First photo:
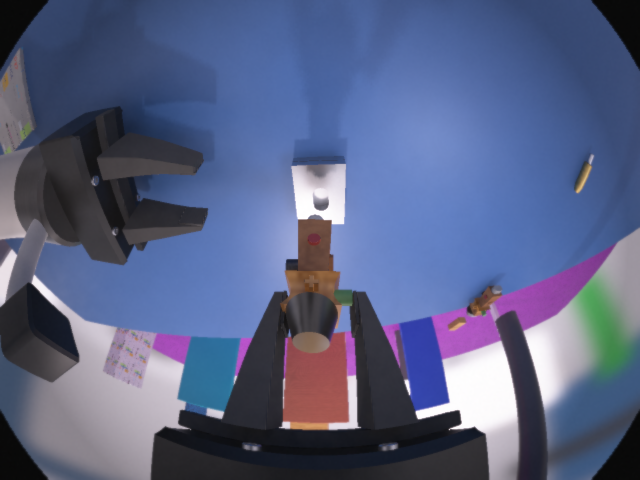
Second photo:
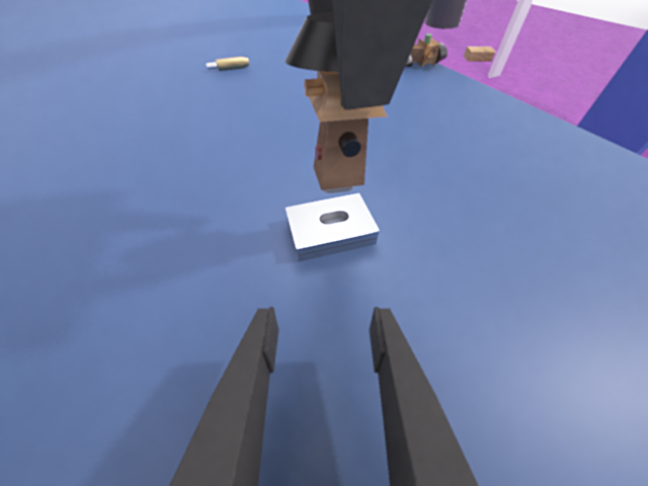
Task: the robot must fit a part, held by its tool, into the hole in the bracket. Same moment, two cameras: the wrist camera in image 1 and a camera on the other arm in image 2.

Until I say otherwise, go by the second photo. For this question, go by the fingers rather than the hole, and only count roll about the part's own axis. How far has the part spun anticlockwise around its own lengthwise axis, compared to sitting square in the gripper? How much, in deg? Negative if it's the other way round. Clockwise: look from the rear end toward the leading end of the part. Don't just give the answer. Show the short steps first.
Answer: Across its leading end, its midline runs from [320, 188] to [353, 184]
Square in the fingers, that would run from [320, 188] to [353, 184]
So it's rolled about 0°
Answer: 0
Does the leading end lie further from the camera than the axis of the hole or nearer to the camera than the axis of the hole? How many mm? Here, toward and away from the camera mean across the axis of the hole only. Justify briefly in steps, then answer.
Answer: The second photo: leading end at [337, 186], hole at [334, 217]
The first photo: leading end at [315, 225], hole at [320, 200]
Let g be the gap along the axis, d the offset away from the second photo's camera, and s the offset to the right in the second photo
s ≈ 0.8 mm
In the second photo it looks 13.8 mm out along the axis: 0.7 g + 0.71 d = 13.8
In the first photo it looks -2.8 mm across the axis (right is positive): 0.96 d - 0.28 s = -2.8
Solving: g = 22.4 mm, d = -2.7 mm
Answer: 2.7 mm nearer
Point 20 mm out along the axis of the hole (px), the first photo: [320, 222]
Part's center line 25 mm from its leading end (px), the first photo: [313, 265]
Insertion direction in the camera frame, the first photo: [0.00, -0.70, 0.71]
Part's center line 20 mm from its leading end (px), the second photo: [341, 145]
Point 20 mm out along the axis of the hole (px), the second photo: [335, 186]
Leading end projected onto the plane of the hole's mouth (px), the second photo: [335, 221]
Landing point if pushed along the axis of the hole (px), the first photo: [316, 200]
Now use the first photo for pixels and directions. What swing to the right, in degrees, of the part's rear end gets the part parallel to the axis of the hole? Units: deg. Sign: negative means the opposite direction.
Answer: 1
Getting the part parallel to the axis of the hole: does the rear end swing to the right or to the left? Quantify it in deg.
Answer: 1° right
